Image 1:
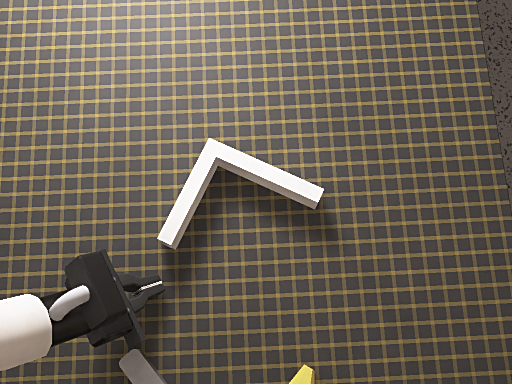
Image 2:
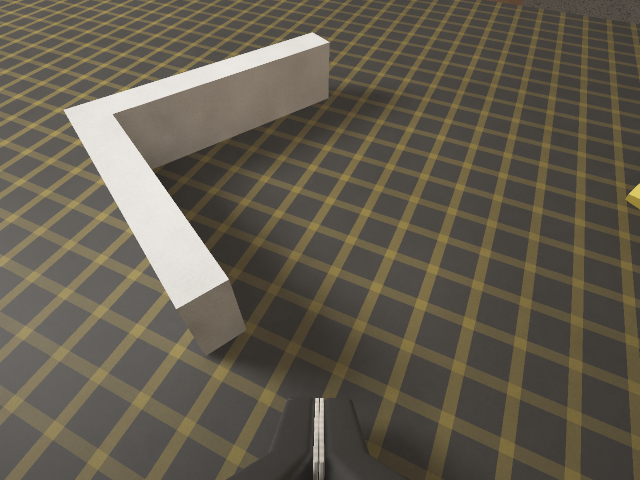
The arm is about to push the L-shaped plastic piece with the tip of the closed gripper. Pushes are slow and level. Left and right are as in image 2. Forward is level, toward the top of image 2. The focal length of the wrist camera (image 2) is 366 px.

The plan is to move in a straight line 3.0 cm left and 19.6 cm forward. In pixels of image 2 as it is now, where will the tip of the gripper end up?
(271, 87)

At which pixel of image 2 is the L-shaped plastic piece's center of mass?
(195, 145)

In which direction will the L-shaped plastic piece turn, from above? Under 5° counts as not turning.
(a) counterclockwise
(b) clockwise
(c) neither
a
